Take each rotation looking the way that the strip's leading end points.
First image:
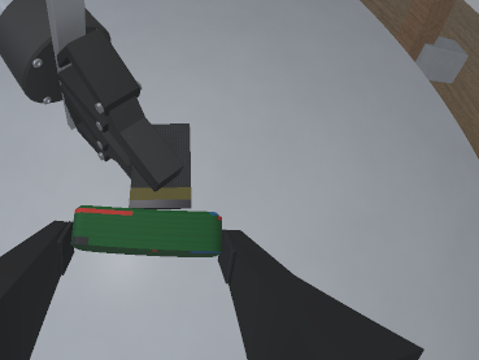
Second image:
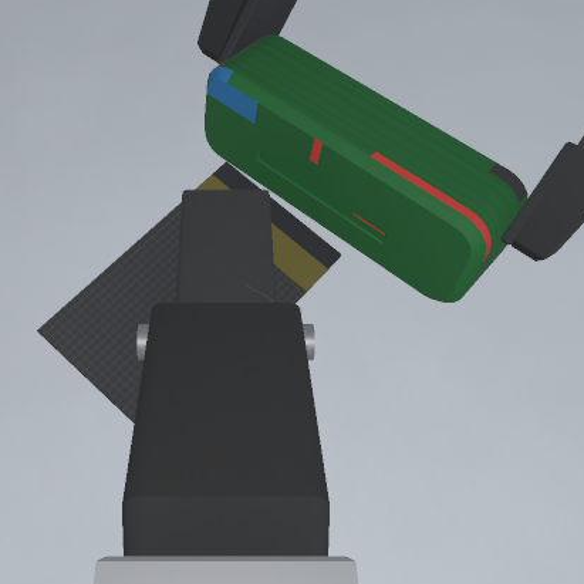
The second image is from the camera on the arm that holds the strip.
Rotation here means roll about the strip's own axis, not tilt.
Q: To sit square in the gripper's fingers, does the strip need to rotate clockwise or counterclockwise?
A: counterclockwise
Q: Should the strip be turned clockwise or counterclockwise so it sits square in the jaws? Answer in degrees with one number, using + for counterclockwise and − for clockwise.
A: 14
